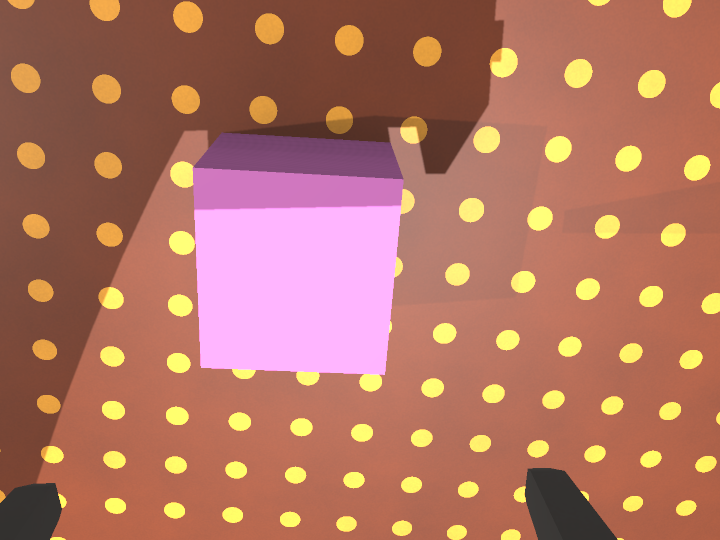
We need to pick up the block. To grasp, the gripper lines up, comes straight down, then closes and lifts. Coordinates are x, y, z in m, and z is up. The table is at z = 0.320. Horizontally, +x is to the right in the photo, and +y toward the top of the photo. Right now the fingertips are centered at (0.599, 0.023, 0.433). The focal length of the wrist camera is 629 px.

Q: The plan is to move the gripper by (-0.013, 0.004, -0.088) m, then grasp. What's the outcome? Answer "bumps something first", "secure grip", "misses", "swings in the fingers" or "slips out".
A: secure grip

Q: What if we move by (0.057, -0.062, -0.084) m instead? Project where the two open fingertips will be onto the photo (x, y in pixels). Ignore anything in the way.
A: (363, 452) and (604, 445)

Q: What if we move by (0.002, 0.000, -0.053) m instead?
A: (150, 344) and (477, 335)
